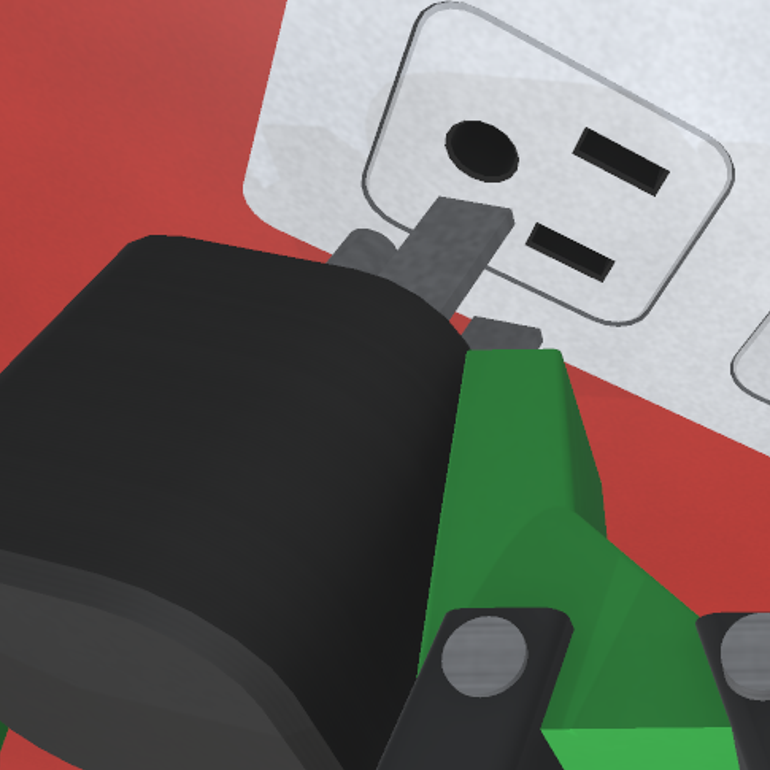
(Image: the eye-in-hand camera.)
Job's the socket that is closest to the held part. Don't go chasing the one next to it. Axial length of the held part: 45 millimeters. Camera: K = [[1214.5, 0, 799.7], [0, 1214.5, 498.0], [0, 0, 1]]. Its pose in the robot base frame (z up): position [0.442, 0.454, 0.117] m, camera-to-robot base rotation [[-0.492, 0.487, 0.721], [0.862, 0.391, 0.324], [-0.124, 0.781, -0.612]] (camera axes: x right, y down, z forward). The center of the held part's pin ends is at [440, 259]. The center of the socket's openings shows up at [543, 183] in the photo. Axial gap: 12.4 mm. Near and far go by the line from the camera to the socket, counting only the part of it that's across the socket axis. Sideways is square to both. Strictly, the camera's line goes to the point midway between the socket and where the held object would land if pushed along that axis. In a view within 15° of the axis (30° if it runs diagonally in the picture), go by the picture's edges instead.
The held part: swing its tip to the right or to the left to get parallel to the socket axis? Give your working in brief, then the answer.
Tip at [440, 259]
30 mm back along its center line: [244, 529]
If it were straight, that would be at [308, 544]
The difference has a component of 66.0 px to the left
At about 15.42 px/mm, that's 66.0 / 15.42 = 4.3 mm
Its tail end leans asin(4.3 / 30) = 8° that way, so its tip points to the right
So: left
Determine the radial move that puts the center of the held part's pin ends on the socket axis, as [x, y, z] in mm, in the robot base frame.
[-1.8, 5.3, 0.0]
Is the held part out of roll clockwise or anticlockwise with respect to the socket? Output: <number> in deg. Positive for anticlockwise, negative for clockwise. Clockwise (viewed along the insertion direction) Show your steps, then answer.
Across its tip, its midline runs from [353, 242] to [529, 275]
Matched to the socket, that would run from [350, 205] to [526, 310]
So it's rolled about 31° anticlockwise
So: 31
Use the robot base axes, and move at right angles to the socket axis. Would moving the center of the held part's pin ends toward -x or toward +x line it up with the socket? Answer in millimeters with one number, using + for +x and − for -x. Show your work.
Move to the right ≈ 5.4 mm, along [-0.02, 1.00, 0.00]
Move away from the viewer ≈ -1.6 mm, along [1.00, 0.02, 0.00]
x: 5.4 × -0.02 + -1.6 × 1.0 = -1.7 mm
So: -1.7
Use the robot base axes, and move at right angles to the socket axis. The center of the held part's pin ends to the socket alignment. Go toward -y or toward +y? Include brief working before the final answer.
Move to the right ≈ 5.4 mm, along [-0.02, 1.00, 0.00]
Move away from the viewer ≈ -1.6 mm, along [1.00, 0.02, 0.00]
y: 5.4 × 1.0 + -1.6 × 0.02 = 5.4 mm
So: +y
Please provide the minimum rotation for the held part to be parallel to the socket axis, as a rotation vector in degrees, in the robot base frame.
[-8, -4, 0]
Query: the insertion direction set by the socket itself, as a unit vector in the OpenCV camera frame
[0.12, -0.78, 0.61]
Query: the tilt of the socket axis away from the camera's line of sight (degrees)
42 deg
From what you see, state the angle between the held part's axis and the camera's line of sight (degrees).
51 deg
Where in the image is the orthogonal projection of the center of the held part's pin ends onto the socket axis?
[505, 274]
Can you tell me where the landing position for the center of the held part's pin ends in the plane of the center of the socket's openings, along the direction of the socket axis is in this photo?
[481, 168]
